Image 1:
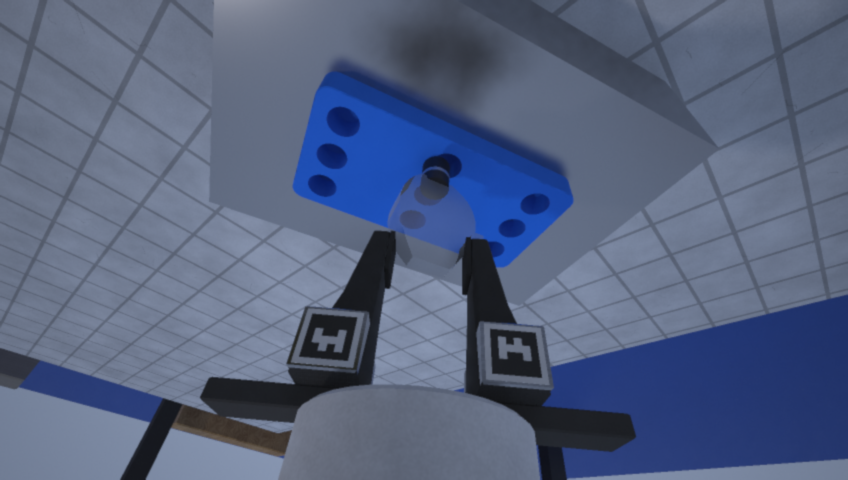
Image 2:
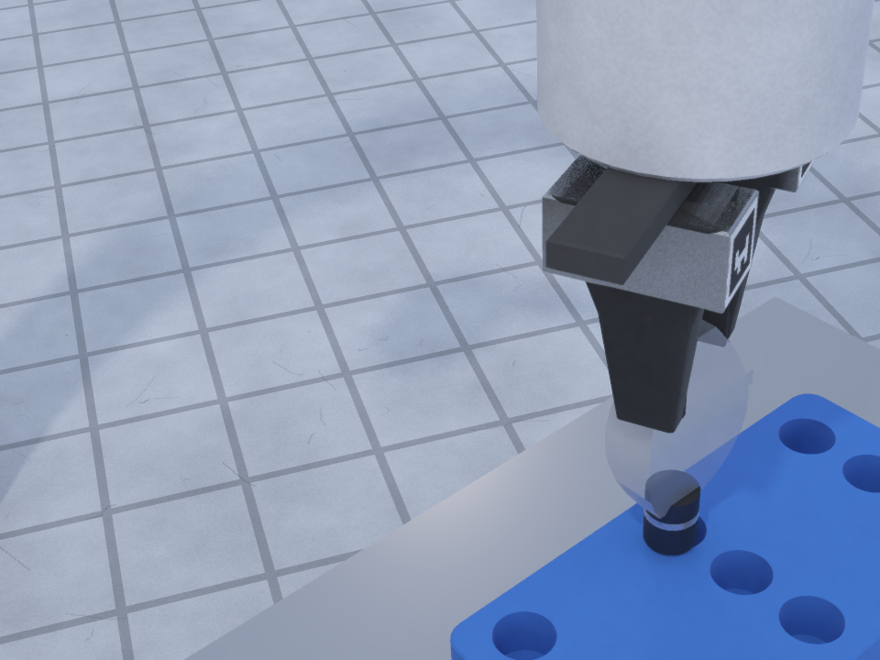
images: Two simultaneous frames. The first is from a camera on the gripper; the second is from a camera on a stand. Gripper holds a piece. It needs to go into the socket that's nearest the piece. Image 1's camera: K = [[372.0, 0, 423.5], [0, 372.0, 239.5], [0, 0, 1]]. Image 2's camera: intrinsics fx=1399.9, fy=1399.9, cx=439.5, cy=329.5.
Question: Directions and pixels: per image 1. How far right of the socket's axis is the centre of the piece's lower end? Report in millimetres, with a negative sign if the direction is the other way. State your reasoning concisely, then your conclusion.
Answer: Tip at (436, 166), socket at (446, 166)
Gap along the axis ≈ 1.0 mm
Pushed straight in, it lands at (436, 165)
Its miss has a component of 10.1 px left
Scale that way ≈ 2.15 px/mm
Offset = 10.1 / 2.15 = 4.7 mm
So: -4.7
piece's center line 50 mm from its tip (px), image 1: (429, 248)
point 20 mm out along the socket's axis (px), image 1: (445, 194)
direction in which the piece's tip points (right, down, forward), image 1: [0.07, -0.74, 0.67]
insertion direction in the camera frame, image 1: [0.07, -0.74, 0.67]
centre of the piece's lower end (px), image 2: (669, 537)
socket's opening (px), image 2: (676, 528)
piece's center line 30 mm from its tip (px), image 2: (675, 440)
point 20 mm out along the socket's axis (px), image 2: (680, 465)
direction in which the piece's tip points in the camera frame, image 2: [0.05, 0.81, 0.58]
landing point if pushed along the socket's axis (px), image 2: (669, 540)
